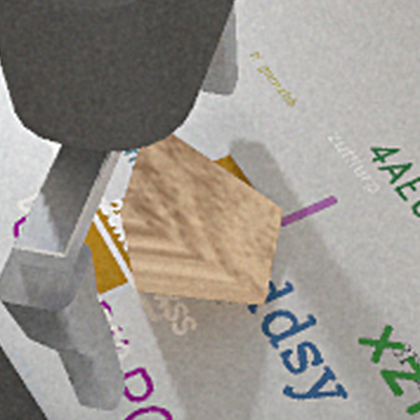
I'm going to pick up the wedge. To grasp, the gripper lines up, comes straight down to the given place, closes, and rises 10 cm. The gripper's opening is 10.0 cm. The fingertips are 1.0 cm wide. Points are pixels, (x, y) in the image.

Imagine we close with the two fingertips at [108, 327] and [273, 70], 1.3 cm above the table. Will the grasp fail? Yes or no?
No
